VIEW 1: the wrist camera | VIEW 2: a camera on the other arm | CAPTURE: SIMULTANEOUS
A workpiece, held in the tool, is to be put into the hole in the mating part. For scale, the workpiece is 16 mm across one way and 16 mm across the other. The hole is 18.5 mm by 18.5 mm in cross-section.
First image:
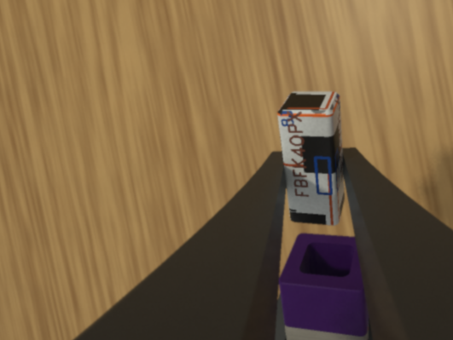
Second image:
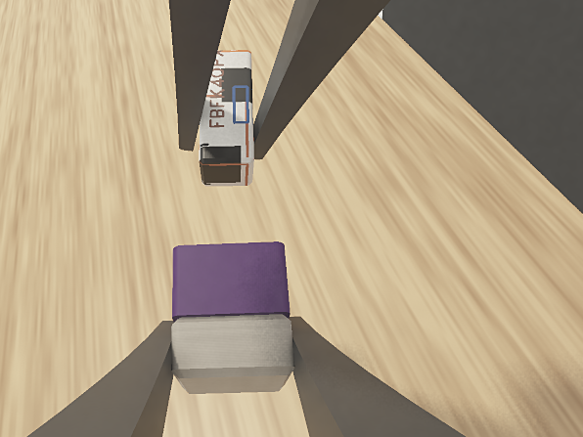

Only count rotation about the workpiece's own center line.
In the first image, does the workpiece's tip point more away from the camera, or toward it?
away
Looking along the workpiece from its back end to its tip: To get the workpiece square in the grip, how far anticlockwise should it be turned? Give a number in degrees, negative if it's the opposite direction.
13
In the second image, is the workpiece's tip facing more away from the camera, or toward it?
toward
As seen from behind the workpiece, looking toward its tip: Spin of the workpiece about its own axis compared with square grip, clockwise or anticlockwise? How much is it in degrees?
clockwise, 13 degrees
